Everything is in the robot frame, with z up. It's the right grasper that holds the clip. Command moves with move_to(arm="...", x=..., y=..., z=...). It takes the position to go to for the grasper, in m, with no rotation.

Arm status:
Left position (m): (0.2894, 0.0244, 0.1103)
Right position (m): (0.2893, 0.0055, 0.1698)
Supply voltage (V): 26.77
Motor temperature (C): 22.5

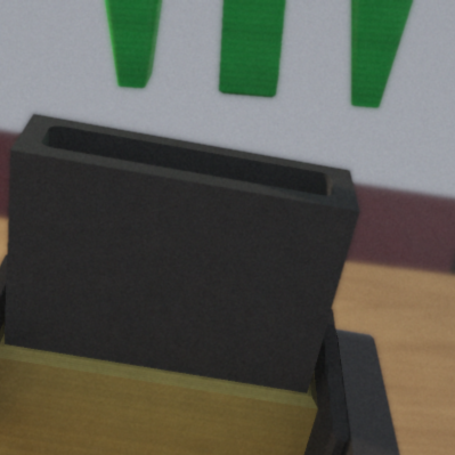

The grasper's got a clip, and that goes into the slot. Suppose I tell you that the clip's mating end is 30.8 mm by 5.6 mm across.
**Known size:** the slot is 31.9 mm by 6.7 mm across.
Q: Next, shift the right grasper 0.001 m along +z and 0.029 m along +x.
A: move_to(arm="right", x=0.3183, y=0.0055, z=0.1708)
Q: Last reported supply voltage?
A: 26.77 V
